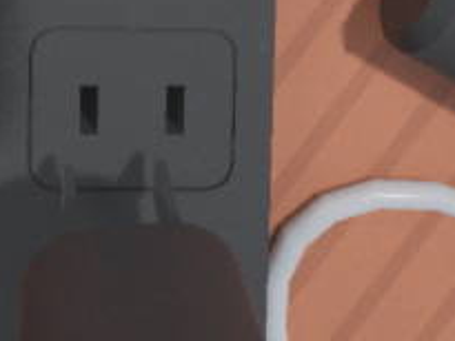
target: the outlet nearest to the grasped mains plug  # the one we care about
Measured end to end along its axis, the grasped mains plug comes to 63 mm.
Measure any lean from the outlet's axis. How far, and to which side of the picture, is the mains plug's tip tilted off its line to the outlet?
3° to the left
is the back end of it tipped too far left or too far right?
right
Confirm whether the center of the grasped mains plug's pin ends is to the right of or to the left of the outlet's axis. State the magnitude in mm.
3.7 mm left
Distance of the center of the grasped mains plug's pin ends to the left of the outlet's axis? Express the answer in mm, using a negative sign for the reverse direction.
3.7
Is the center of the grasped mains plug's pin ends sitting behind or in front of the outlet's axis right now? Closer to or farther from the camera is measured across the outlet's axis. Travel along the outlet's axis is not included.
behind
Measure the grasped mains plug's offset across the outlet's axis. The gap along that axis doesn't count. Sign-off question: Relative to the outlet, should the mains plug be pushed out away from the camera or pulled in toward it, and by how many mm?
In toward the camera, 6.7 mm
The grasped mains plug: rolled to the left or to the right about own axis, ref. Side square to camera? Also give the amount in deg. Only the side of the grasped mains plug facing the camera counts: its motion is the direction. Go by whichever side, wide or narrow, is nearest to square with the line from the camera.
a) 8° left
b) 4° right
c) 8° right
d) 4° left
c
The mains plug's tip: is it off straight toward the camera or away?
Toward, by 7°.
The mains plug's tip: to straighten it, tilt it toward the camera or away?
Away, by 7°.
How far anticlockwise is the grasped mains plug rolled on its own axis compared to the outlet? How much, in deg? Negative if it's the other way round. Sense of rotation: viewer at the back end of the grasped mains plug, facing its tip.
1
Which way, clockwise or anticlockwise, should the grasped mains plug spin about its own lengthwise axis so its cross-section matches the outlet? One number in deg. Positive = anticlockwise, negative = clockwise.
-1
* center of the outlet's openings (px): (132, 110)
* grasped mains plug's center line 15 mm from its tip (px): (127, 271)
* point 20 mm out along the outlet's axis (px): (144, 193)
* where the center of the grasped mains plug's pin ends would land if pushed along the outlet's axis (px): (111, 157)
